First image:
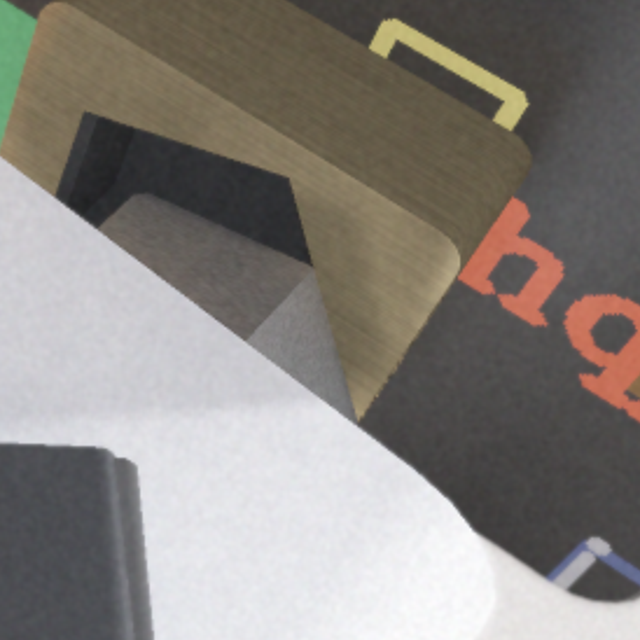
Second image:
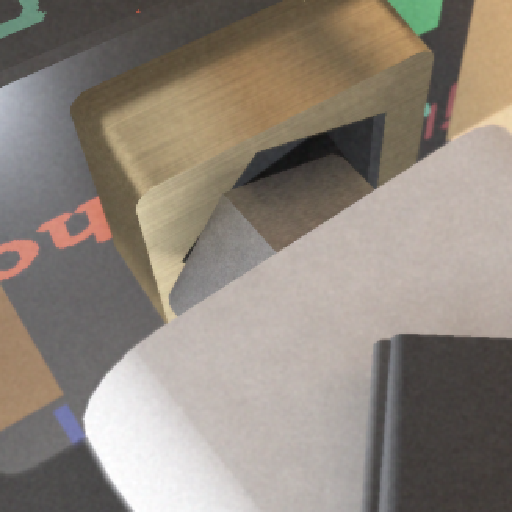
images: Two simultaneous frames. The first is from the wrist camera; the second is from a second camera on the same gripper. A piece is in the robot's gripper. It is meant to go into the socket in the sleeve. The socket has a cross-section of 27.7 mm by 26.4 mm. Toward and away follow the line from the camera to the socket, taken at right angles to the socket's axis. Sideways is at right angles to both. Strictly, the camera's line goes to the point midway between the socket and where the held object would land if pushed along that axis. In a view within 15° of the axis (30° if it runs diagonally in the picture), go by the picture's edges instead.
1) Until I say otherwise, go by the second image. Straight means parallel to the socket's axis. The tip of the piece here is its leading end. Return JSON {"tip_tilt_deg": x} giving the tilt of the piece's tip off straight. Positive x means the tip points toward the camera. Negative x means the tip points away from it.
{"tip_tilt_deg": -5}

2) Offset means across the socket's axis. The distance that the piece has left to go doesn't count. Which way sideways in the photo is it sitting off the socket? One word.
left

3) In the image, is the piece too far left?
Yes

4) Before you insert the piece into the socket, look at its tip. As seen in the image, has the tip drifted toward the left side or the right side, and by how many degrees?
The left side, 5 degrees

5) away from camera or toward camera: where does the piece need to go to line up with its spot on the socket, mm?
away from camera, 1.9 mm
